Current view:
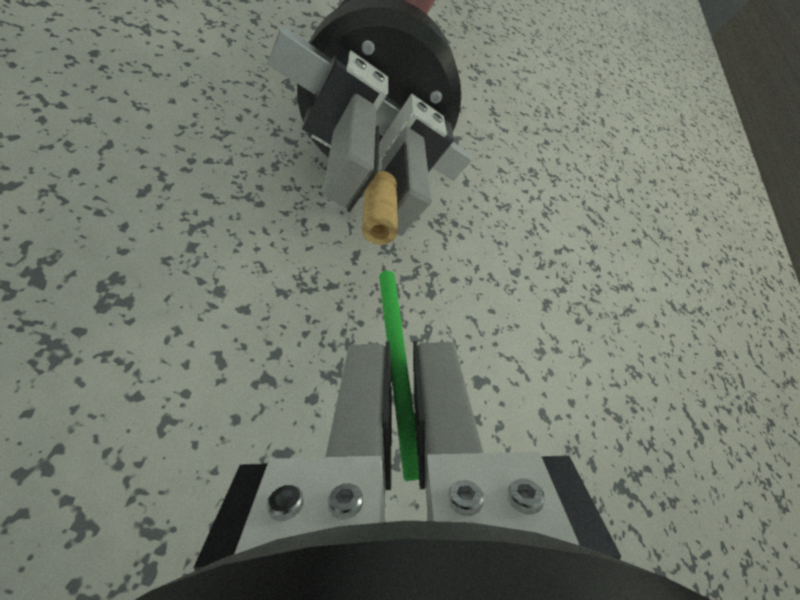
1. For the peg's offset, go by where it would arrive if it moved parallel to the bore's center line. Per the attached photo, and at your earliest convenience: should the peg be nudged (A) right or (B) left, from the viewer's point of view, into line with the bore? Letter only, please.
B
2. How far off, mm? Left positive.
-2.1 mm
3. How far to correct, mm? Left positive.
2.1 mm
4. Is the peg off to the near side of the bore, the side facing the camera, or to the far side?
far
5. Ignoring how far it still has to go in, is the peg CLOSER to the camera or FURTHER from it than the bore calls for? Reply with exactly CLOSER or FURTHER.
FURTHER
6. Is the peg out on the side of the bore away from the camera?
Yes
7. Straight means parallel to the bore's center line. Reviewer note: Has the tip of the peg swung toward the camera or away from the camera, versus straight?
The tip has swung 14° toward the camera.
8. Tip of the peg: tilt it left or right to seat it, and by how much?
Right by 7°
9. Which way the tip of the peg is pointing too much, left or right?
It points too much to the left.
